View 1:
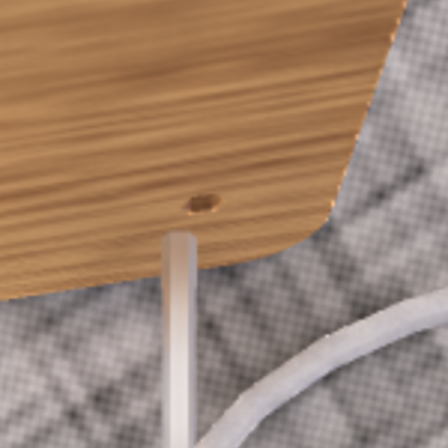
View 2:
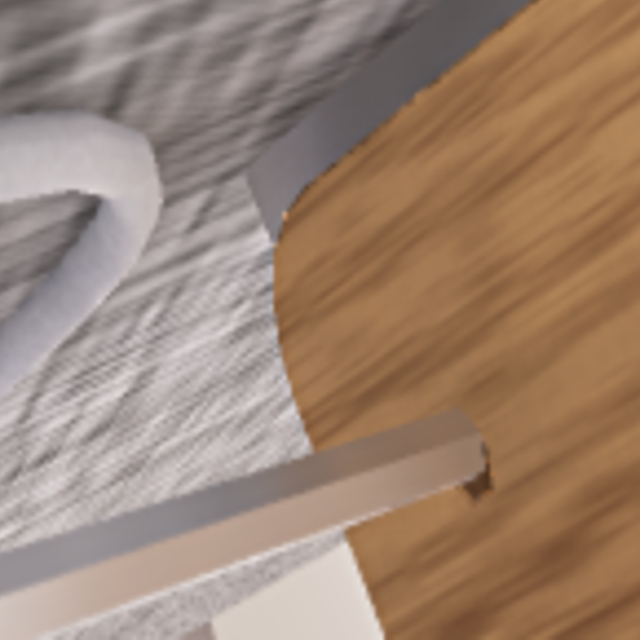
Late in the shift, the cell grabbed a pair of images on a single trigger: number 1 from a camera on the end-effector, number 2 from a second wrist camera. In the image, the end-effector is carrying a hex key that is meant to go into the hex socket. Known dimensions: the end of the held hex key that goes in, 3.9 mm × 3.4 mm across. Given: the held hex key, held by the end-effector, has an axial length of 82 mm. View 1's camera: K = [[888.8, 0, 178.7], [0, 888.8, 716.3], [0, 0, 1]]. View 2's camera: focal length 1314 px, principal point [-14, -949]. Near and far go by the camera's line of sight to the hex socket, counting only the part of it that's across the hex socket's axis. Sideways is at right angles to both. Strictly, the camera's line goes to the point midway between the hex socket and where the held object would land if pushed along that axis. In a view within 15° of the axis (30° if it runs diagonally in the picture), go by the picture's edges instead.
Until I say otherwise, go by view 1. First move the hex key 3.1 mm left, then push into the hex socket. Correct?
Not yet. That move goes the wrong way. Tilt the hex key's back end 9 degrees right and 2 degrees closer to the camera, pivoting on its tip. Move the hex key 3.1 mm right. Then guide it straight in.
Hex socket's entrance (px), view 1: [202, 205]
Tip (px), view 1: [179, 234]
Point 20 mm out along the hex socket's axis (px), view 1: [228, 389]
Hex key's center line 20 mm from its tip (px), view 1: [179, 420]
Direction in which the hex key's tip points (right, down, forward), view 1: [0.00, -0.99, -0.16]
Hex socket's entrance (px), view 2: [464, 458]
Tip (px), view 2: [464, 443]
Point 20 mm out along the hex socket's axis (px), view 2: [278, 558]
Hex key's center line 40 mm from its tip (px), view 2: [73, 578]
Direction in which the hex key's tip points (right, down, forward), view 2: [0.75, 0.38, 0.54]
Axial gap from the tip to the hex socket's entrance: 2.5 mm
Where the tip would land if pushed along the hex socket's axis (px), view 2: [485, 432]
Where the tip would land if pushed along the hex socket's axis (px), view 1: [175, 211]
